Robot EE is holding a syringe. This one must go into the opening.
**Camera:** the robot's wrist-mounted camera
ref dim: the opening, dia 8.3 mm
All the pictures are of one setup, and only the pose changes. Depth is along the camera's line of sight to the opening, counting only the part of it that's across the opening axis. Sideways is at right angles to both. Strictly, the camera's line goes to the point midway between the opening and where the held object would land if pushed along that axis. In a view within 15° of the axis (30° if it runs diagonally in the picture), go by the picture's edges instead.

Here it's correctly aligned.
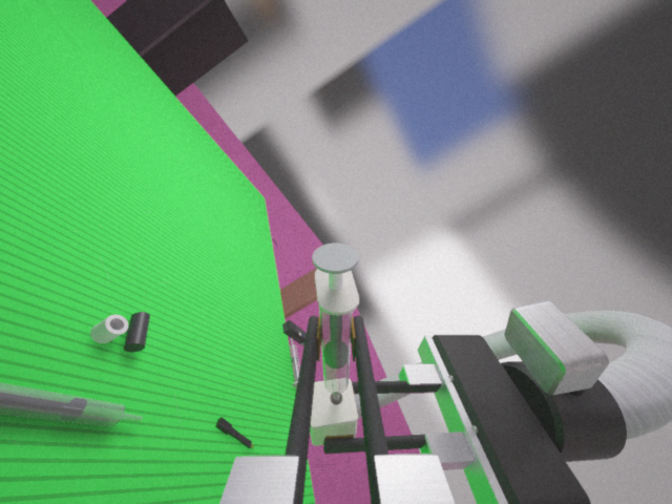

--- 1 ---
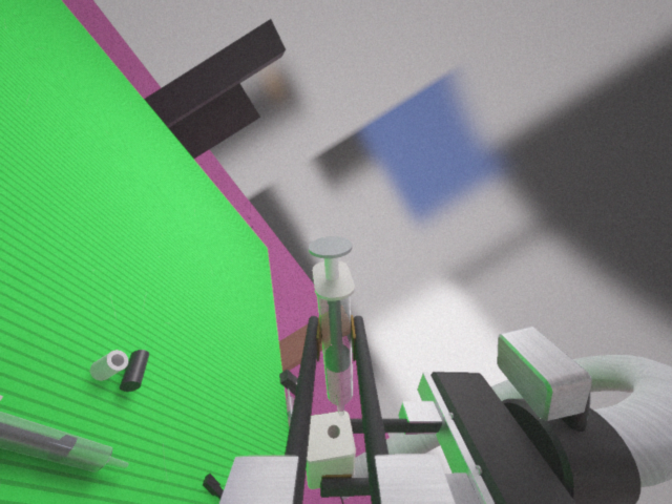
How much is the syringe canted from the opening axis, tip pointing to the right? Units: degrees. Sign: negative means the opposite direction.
3

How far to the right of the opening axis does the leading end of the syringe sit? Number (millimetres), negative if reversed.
5

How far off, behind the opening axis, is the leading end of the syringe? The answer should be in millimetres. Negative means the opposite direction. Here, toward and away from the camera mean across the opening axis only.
0

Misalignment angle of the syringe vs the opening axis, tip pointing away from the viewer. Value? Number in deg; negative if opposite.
3

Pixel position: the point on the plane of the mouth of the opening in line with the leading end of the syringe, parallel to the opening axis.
(341, 431)

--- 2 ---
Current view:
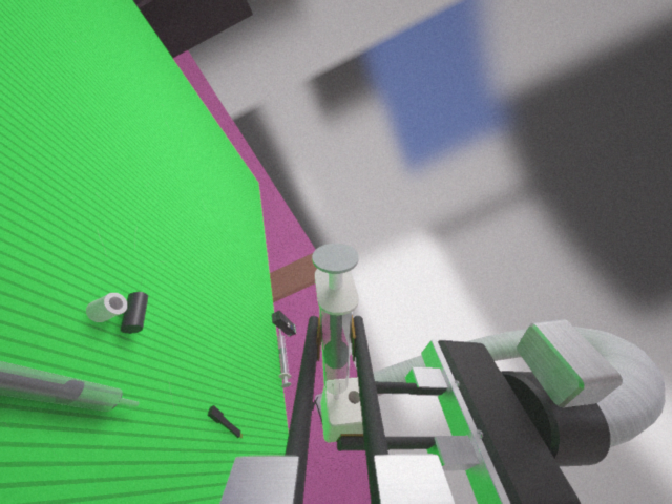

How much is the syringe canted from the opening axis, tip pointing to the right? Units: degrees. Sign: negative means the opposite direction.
7

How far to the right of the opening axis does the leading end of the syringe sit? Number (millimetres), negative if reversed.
-11

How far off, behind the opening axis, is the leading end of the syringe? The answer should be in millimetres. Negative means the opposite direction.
-5

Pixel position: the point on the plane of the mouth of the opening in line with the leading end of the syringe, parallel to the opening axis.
(336, 397)

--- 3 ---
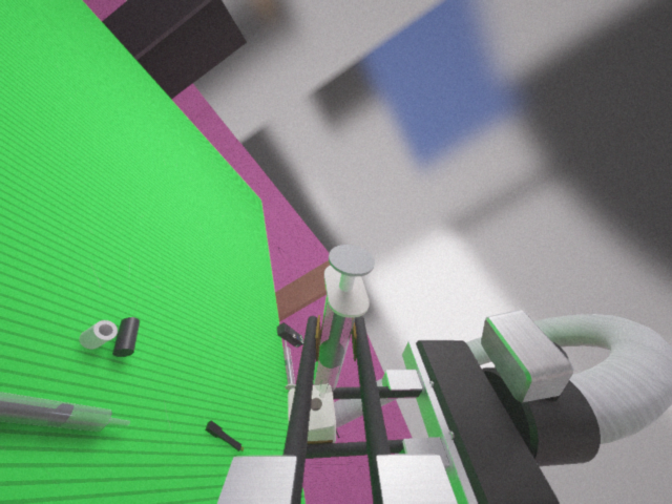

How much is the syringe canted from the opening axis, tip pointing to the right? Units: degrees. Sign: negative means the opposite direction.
-8

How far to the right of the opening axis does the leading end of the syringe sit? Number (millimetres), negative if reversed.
4

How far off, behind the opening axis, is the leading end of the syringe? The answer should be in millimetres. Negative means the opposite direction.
1

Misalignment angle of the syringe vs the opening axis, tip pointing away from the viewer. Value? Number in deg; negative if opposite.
2

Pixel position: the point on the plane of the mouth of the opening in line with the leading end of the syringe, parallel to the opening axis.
(322, 401)

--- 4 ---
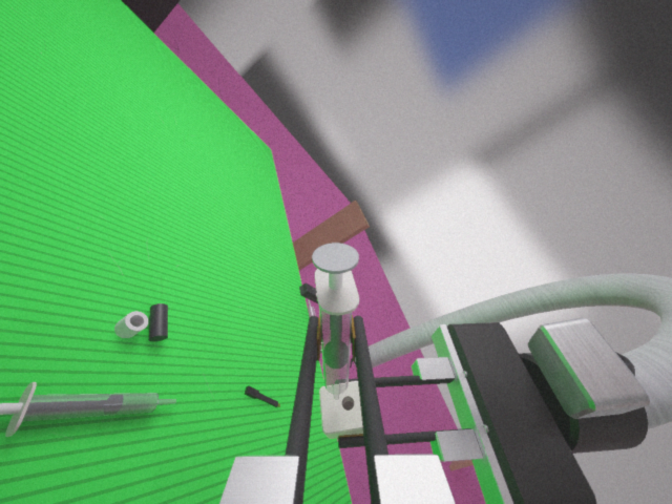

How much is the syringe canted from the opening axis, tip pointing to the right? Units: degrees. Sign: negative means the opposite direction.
-4

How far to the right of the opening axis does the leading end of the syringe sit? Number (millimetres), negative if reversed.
-7

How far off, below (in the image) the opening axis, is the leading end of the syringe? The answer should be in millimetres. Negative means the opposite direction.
-2

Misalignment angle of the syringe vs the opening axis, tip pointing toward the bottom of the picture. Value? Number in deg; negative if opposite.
13

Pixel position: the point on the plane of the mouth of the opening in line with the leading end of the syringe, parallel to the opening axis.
(337, 399)

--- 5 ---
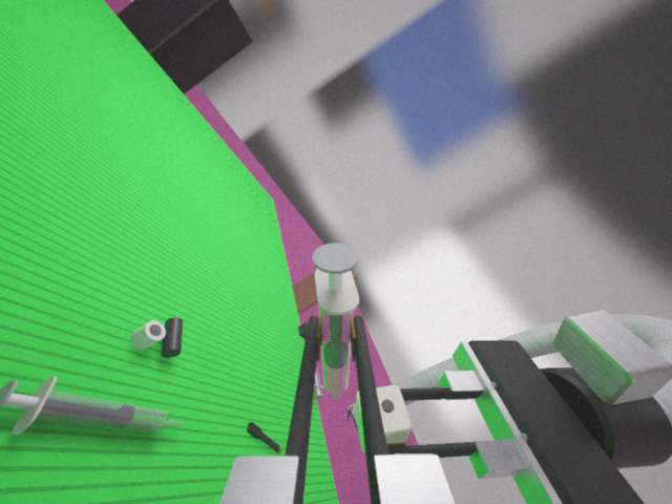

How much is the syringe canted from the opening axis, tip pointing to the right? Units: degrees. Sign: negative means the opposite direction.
0

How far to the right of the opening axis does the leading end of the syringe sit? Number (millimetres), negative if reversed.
-33

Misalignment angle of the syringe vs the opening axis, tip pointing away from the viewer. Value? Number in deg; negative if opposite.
0

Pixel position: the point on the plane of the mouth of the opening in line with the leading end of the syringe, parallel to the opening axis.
(336, 401)

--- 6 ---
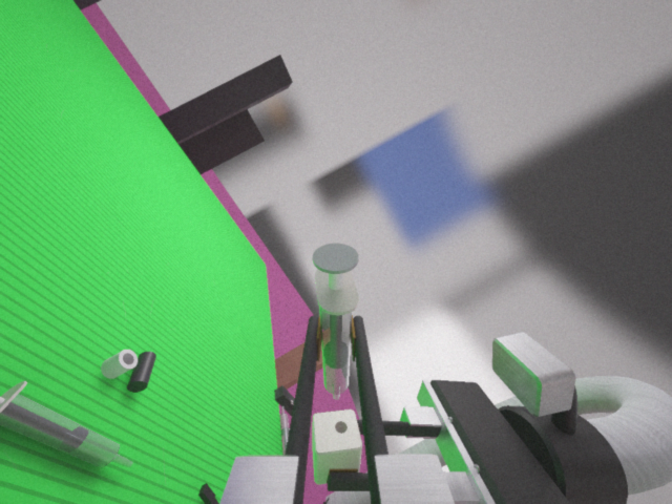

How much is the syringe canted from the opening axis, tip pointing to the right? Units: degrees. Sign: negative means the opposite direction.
1

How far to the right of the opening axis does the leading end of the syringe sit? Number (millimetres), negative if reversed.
-4

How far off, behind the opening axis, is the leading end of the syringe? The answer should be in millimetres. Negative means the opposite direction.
1

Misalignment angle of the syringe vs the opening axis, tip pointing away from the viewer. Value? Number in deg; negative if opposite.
17

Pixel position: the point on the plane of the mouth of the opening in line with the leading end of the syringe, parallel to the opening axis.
(334, 425)

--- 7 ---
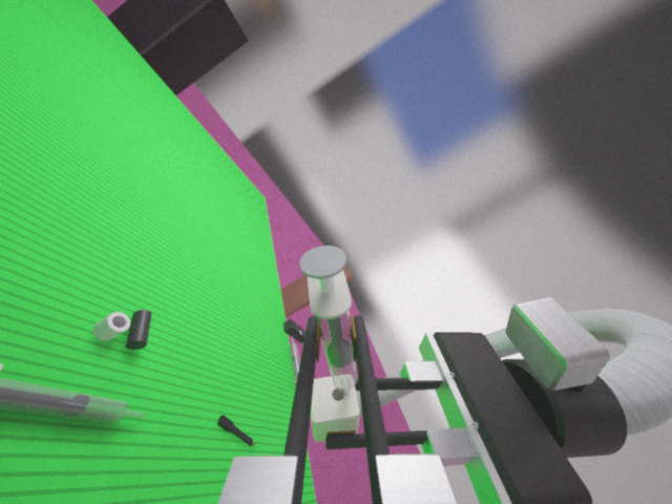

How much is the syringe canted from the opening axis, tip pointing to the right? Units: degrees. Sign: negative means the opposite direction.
6

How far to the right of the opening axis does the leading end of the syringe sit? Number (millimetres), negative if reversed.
6

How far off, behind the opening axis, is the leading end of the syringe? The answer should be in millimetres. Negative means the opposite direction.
1

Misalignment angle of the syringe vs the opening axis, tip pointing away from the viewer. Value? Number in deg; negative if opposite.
2

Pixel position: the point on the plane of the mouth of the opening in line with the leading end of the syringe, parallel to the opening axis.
(347, 393)
